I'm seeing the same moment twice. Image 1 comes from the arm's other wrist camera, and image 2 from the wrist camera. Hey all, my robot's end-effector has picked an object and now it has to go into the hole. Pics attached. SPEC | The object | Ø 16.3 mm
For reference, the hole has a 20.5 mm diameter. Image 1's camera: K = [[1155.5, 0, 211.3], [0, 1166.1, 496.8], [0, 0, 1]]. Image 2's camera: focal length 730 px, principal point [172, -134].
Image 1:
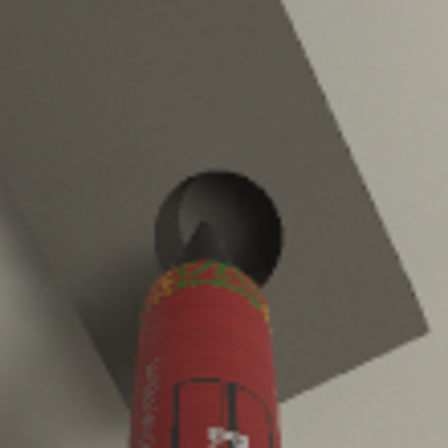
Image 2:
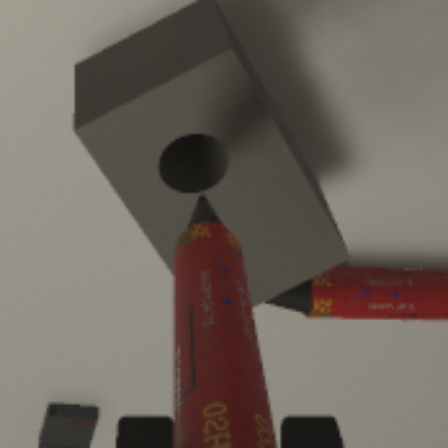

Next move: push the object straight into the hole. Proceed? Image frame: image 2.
Not yet. Tilt the object's back end 3° to the right and 18° away from the viewer, pivoting on its leading end. Move the object 2.9 mm toward the viewer. Then push it straight in.
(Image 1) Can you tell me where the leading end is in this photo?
[204, 226]
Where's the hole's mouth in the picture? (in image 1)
[218, 238]
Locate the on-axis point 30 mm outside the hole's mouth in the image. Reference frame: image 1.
[194, 262]
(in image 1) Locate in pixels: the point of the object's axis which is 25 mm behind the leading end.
[204, 301]
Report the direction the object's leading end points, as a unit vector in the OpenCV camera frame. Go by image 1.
[-0.01, -0.58, 0.82]
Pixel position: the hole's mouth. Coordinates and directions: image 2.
[193, 164]
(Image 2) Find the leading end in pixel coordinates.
[202, 197]
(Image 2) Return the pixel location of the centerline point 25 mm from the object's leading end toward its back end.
[206, 244]
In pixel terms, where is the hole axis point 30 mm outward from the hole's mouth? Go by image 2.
[211, 245]
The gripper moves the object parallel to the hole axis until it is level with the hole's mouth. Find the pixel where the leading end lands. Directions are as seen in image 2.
[197, 171]
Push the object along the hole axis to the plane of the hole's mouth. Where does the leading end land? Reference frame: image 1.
[212, 219]
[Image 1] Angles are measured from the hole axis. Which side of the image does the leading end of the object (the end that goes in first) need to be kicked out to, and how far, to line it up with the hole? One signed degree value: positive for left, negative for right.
-6°
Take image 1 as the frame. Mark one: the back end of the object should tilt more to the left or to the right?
left
